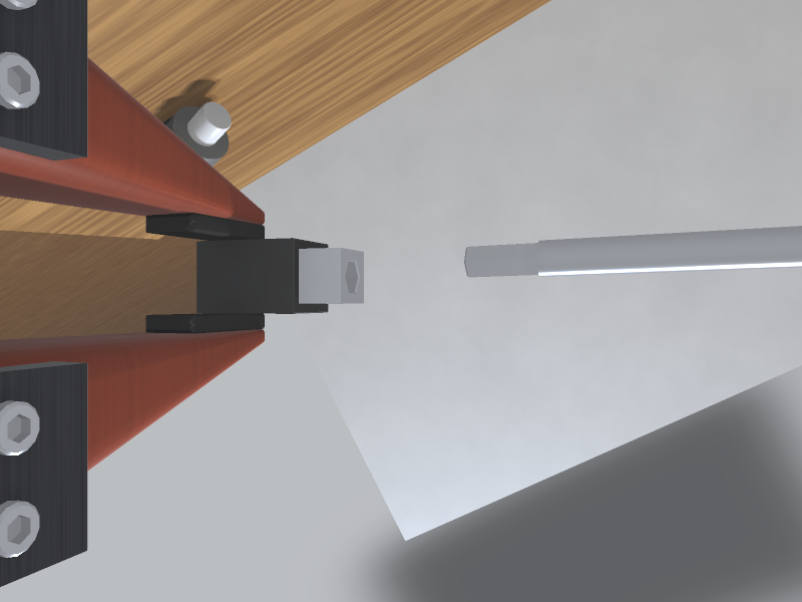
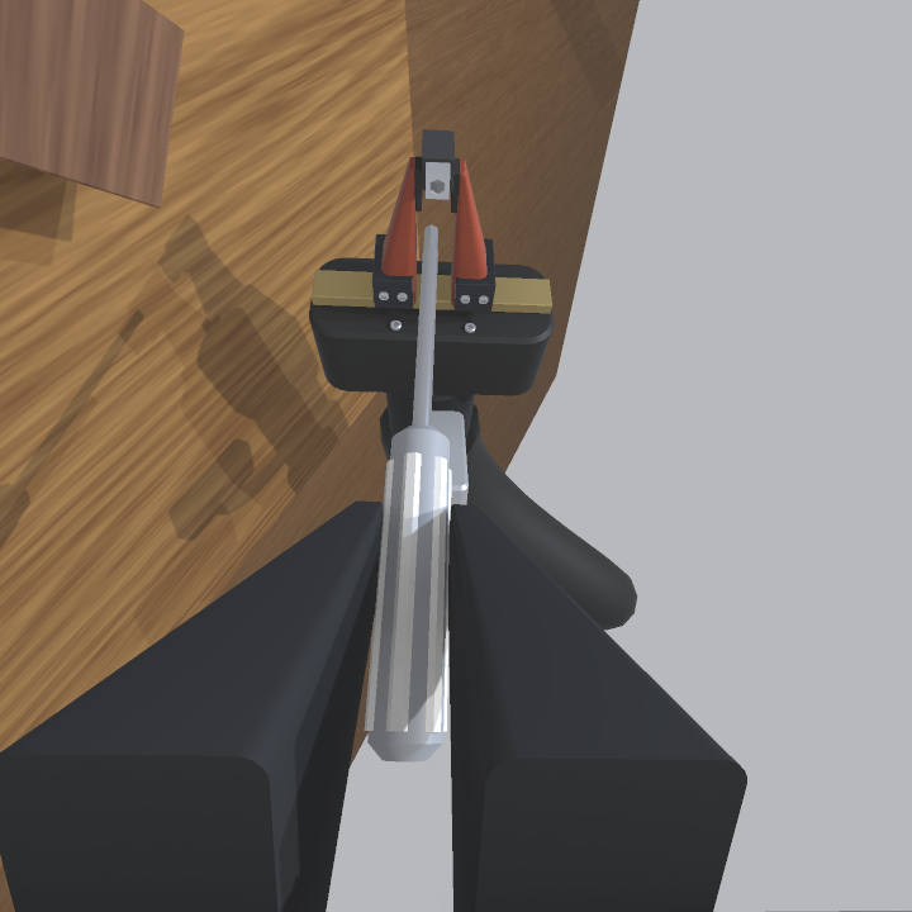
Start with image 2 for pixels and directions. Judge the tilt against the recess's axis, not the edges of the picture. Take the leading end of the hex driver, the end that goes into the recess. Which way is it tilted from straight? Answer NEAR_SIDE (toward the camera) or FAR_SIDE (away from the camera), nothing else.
NEAR_SIDE

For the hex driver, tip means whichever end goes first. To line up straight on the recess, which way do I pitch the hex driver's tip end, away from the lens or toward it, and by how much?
Away from the lens, 3°

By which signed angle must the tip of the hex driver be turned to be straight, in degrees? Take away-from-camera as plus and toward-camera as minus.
+3°

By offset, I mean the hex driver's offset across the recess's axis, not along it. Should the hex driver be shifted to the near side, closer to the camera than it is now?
Yes

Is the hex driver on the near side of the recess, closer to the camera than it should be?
No

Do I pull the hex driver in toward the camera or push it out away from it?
Pull it in toward the camera, 2.9 mm.

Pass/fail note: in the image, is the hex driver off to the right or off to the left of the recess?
Off to the left
